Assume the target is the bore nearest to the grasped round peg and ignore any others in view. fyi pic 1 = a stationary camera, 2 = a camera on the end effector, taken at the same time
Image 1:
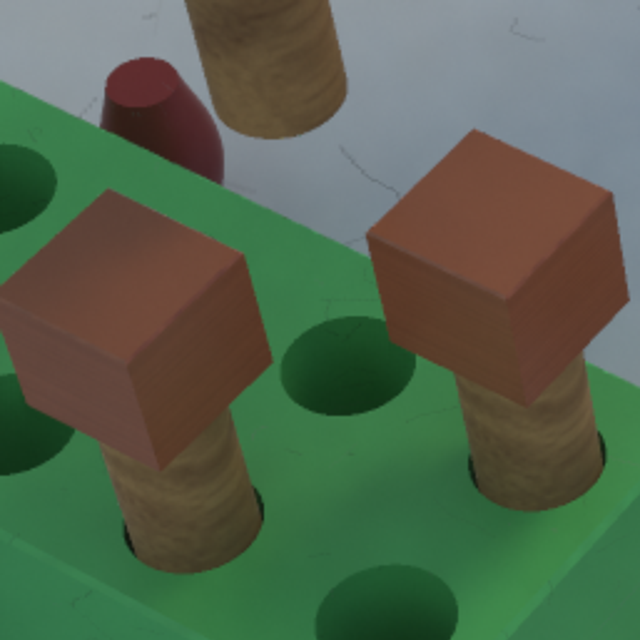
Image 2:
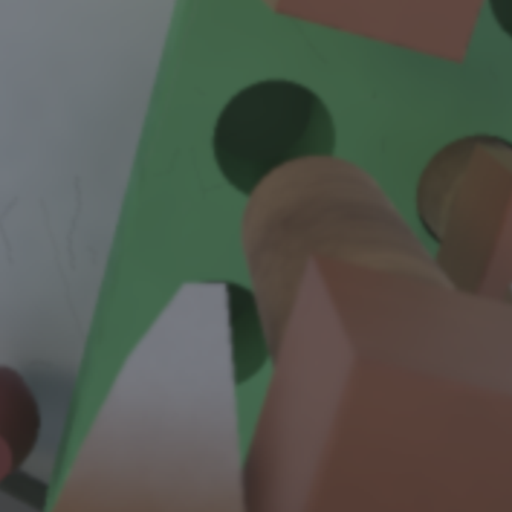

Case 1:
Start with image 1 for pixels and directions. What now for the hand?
It's lined up and straight, so slide it straight in.
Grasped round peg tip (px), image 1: (282, 100)
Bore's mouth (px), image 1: (348, 365)
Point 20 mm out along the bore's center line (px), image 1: (328, 288)
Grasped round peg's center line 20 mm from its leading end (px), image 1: (259, 10)
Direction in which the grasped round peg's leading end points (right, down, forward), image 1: [-0.01, 0.61, 0.79]
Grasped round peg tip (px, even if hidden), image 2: (314, 226)
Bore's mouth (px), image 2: (274, 141)
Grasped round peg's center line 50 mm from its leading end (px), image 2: (368, 341)
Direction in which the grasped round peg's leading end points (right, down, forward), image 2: [0.00, -0.34, 0.94]
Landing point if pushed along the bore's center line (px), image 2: (274, 141)
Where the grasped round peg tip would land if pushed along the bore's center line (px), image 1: (348, 365)
